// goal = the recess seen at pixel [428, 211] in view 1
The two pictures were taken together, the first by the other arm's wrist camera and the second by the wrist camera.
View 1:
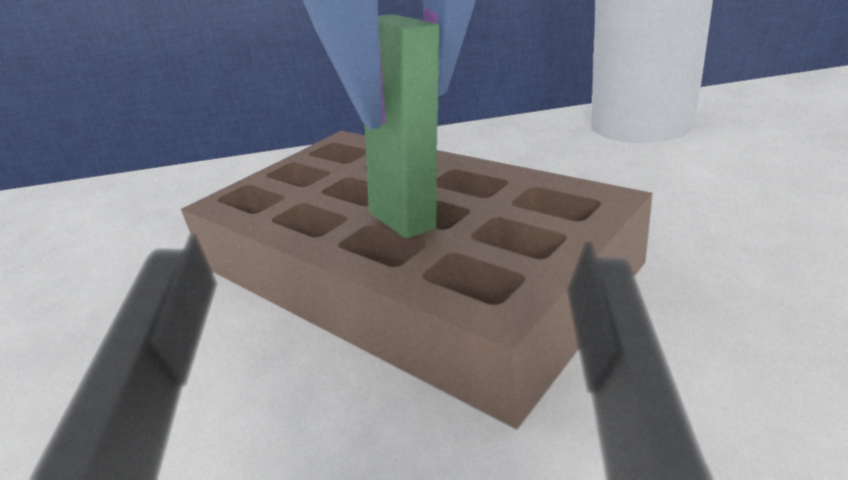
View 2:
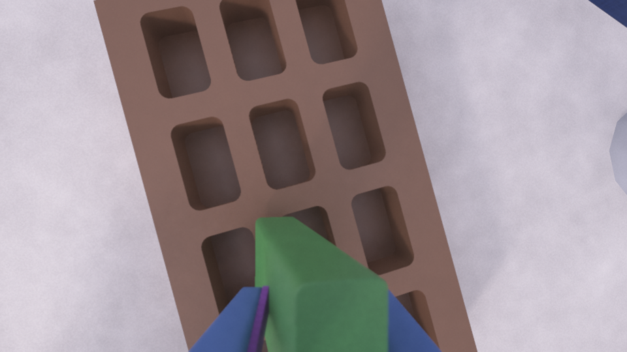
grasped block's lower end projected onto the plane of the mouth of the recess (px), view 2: (275, 254)
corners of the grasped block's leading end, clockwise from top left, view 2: (255, 217), (296, 216), (296, 292), (255, 296)
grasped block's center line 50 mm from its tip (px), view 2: (303, 304)
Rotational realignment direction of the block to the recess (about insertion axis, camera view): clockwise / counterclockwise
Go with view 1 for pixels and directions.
counterclockwise
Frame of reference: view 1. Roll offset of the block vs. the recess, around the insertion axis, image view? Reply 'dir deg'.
cw 15
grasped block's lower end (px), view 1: (401, 219)
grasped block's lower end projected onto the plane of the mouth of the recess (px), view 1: (402, 224)
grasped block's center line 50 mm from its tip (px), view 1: (399, 102)
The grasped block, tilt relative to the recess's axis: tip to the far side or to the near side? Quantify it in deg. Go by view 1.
near side, 2°
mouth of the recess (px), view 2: (311, 251)
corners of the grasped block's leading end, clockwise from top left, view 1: (367, 211), (397, 202), (438, 228), (405, 239)
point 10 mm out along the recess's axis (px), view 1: (425, 191)
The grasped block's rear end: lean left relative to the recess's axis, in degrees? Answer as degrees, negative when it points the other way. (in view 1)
-7
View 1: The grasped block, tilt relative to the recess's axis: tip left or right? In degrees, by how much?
left, 7°
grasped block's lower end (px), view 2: (276, 255)
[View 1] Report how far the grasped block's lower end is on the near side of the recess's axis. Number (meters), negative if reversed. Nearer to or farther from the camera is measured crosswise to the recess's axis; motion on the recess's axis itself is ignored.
+0.0080
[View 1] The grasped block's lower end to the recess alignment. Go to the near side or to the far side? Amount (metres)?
far side, 0.0080 m
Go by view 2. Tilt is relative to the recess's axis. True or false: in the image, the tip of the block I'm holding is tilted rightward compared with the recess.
False
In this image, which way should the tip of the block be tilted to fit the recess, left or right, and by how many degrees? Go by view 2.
Right, 7 degrees
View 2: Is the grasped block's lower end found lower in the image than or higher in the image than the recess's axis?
lower
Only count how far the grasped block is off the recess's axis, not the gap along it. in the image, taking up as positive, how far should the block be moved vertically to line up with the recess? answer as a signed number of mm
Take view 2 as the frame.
+0.7 mm
